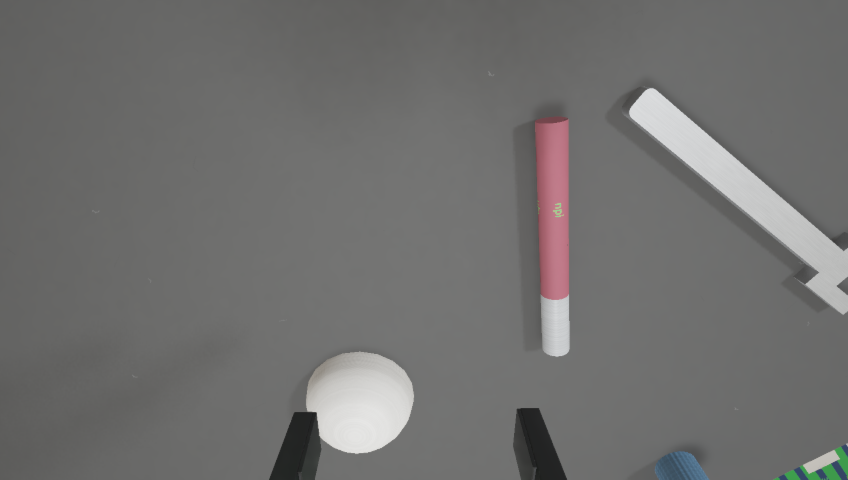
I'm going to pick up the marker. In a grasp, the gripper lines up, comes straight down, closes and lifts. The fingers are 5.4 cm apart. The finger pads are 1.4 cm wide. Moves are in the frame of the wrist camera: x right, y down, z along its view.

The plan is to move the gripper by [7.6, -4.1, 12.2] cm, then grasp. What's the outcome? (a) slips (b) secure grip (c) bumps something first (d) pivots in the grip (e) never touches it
e

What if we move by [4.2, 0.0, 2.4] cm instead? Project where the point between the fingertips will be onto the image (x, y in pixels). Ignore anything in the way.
[546, 399]

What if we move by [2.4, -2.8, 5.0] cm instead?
[481, 303]
